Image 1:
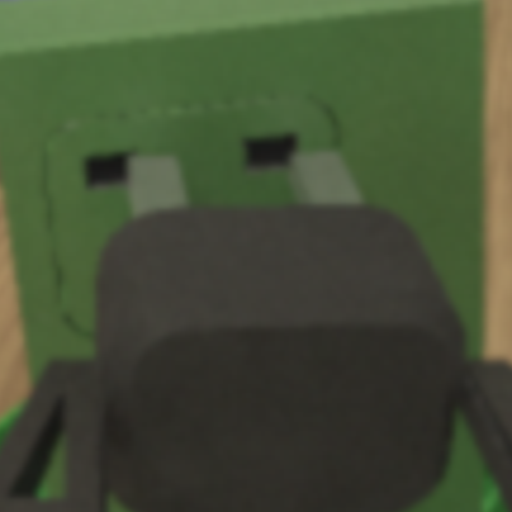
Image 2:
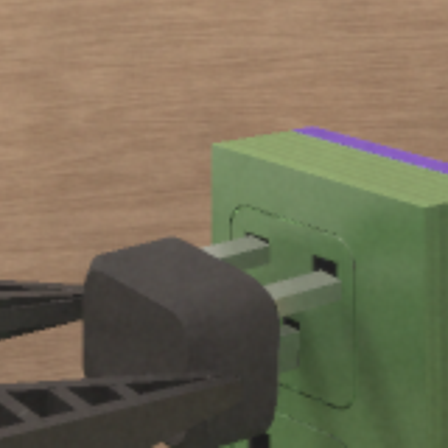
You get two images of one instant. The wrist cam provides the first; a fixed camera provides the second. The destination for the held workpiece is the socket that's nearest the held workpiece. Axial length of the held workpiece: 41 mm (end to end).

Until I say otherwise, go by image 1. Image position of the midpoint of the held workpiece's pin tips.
[228, 225]

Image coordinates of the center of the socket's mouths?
[196, 222]

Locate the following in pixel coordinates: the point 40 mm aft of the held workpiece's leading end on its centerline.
[286, 425]

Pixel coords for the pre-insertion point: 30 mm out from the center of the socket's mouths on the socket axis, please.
[226, 351]

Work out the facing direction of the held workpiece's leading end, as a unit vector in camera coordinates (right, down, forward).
[-0.04, -0.39, 0.92]

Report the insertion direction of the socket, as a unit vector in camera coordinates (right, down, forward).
[-0.02, -0.35, 0.94]

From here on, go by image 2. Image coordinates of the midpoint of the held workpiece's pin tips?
[295, 310]

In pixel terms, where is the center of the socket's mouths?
[290, 305]

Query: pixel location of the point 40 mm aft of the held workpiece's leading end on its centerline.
[135, 355]

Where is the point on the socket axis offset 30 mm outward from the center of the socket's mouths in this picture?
[171, 330]

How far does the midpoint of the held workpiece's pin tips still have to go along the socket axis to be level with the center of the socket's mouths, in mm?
2.2 mm

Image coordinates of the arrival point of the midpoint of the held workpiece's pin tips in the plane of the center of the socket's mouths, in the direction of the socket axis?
[303, 309]

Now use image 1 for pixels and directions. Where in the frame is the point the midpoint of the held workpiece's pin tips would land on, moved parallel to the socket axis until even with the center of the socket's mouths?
[226, 217]

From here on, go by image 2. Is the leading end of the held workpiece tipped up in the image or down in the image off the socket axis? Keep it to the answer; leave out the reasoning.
up

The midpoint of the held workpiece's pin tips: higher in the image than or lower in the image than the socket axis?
lower

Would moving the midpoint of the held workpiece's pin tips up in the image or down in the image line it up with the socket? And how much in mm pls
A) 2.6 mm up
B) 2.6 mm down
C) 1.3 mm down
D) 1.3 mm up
D

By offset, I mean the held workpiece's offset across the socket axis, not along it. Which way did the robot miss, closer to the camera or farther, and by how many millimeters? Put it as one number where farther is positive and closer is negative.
-4.0 mm

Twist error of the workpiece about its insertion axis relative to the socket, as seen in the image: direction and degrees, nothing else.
clockwise 6°

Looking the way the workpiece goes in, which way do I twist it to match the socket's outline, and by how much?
Counterclockwise, 6°
